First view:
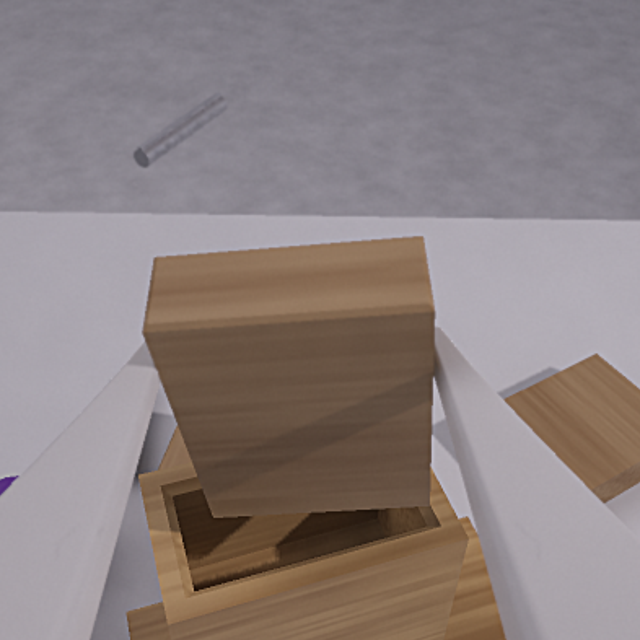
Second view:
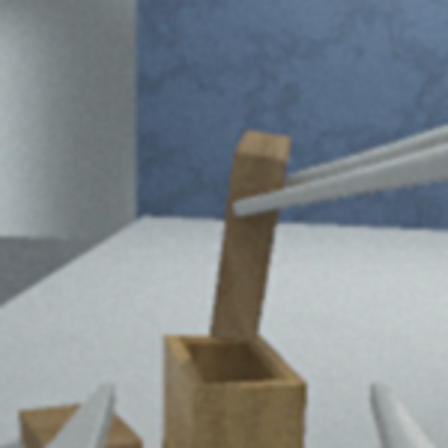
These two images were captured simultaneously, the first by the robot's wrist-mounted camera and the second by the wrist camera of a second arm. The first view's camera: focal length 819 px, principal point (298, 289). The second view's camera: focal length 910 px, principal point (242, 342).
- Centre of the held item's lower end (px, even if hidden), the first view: (320, 478)
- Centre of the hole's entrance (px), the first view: (298, 505)
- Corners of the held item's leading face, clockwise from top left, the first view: (222, 455), (417, 443), (424, 504), (218, 515)
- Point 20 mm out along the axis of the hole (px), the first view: (298, 446)
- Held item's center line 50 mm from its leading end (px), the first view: (292, 318)
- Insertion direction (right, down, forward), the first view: [0.00, 0.76, 0.65]
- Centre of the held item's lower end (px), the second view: (238, 319)
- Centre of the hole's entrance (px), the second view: (229, 357)
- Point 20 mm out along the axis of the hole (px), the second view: (231, 299)
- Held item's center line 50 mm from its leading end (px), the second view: (260, 172)
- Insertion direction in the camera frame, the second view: [-0.04, 0.96, 0.26]
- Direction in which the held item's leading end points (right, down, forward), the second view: [-0.14, 0.92, 0.37]
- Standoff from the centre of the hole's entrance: 12.3 mm
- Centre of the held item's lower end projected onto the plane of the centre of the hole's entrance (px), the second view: (237, 354)
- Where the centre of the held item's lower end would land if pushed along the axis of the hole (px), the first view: (318, 514)

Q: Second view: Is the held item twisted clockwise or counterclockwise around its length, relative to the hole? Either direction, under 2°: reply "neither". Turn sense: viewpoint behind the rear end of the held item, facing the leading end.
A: Clockwise

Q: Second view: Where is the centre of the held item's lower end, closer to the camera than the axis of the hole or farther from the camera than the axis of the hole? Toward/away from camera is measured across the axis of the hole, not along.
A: Farther

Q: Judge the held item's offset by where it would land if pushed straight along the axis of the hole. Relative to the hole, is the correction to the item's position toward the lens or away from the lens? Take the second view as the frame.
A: Toward the lens

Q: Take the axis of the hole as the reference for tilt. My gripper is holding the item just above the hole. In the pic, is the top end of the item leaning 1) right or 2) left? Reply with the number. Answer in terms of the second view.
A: 1

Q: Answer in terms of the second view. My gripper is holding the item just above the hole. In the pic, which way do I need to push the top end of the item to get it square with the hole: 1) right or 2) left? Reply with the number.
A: 2

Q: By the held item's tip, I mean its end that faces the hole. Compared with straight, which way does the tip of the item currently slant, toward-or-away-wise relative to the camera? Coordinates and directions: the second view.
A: Away from the camera

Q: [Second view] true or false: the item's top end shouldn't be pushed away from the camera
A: false

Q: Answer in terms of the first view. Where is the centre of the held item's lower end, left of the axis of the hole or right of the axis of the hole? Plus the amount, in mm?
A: Right, 4.5 mm

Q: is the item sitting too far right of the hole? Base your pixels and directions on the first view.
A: yes
